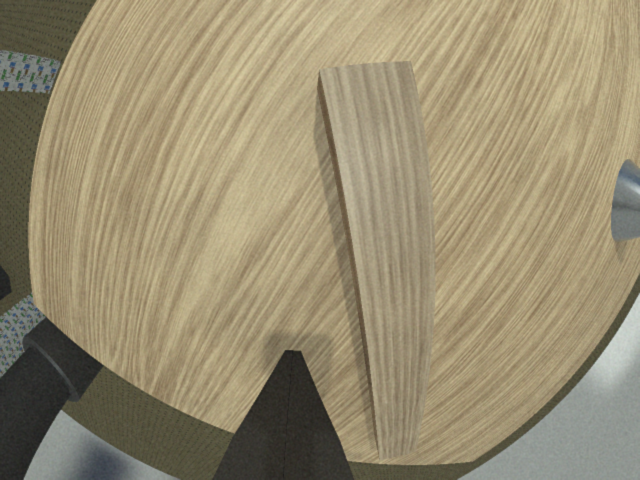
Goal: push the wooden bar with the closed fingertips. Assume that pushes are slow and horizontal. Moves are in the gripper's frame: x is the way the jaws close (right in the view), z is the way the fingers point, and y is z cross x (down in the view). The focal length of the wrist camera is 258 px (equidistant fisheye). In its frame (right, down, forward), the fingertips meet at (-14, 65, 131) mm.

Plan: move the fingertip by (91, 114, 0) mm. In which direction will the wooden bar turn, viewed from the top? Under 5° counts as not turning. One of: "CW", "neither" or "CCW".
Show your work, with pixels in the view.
The push goes from (293, 358) to (404, 436).
In the view, it goes mostly right.
The center of mass is at (394, 347). Projected to the push's height, it's at (391, 339).
The push's line passes below the center of mass.
Pushing right, below the center of mass, turns it counterclockwise.
Answer: CCW
